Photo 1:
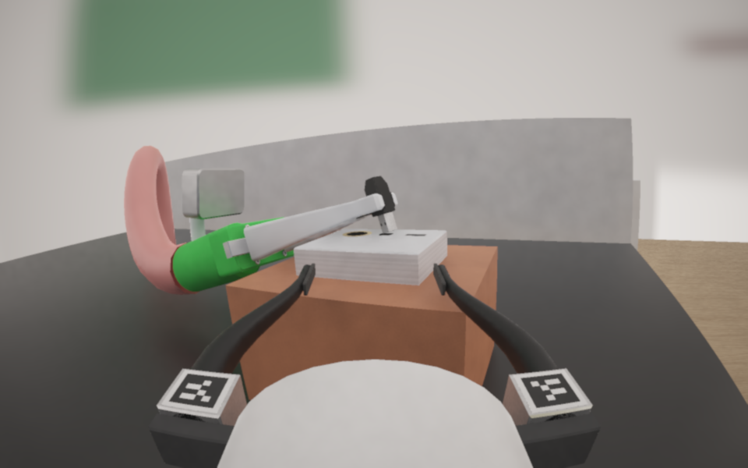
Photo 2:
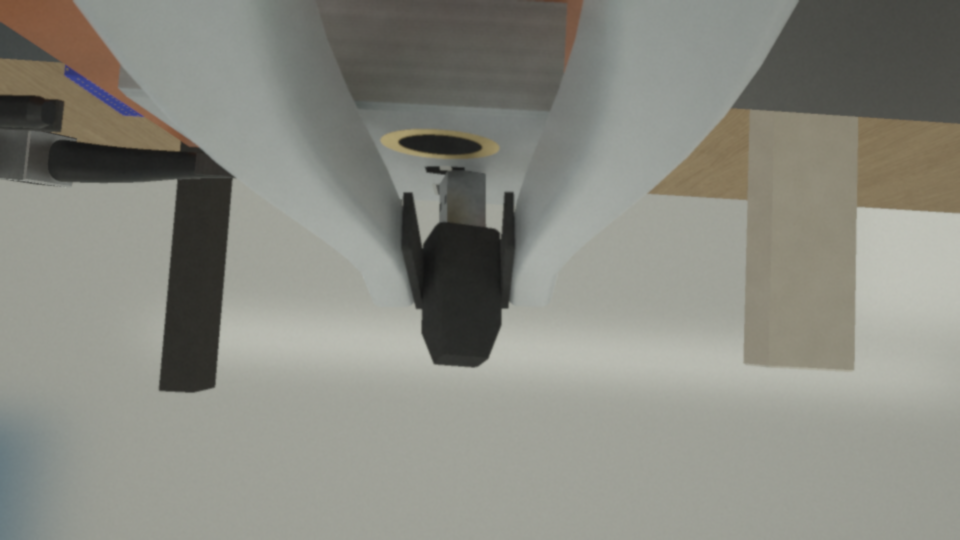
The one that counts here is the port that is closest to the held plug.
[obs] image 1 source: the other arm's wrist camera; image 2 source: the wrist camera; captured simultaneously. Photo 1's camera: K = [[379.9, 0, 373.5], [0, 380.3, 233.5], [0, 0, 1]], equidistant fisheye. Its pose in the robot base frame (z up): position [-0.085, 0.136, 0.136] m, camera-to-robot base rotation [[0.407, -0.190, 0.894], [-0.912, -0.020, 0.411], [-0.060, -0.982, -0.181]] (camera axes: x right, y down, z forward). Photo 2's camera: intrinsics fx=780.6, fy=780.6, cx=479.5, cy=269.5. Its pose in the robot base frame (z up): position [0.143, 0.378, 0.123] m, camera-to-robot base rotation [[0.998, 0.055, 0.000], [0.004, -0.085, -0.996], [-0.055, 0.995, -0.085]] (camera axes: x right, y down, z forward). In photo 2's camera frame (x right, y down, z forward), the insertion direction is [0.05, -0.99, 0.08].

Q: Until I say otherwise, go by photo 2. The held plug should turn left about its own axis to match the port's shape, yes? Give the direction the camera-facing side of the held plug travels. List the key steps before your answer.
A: Across its tip, its midline runs from (443, 176) to (479, 181)
Matched to the port, that would run from (442, 179) to (480, 179)
So it's rolled about 18° right
So: Yes
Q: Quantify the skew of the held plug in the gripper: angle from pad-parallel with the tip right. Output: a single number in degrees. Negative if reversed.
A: 0
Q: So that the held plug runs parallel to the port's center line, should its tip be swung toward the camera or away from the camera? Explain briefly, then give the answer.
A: If it were straight, the held plug would be seen about 79° from end-on
It's seen about 62° from end-on
Its rear end leans 79 - 62 = 17° toward the camera, so its tip points away from the camera
So: Toward
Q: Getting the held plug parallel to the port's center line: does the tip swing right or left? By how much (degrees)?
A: Right, 3°
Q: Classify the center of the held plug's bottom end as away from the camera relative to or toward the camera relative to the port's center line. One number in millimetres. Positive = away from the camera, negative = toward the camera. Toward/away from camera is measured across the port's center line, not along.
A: 1.5
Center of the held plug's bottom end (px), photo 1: (389, 231)
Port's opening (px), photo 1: (385, 234)
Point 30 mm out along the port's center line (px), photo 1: (382, 187)
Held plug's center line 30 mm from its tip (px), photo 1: (376, 187)
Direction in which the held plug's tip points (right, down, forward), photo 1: [0.29, 0.96, 0.01]
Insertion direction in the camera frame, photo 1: [0.06, 0.98, 0.18]
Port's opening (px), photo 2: (445, 170)
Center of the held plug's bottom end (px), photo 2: (461, 179)
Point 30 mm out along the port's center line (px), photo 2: (435, 326)
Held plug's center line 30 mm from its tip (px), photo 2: (460, 327)
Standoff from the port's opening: 1.2 mm
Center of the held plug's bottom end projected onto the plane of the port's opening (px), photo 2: (461, 173)
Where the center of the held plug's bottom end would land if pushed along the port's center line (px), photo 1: (389, 233)
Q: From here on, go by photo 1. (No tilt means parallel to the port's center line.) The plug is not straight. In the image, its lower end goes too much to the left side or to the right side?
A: right
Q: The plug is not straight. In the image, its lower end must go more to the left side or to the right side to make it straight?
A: left
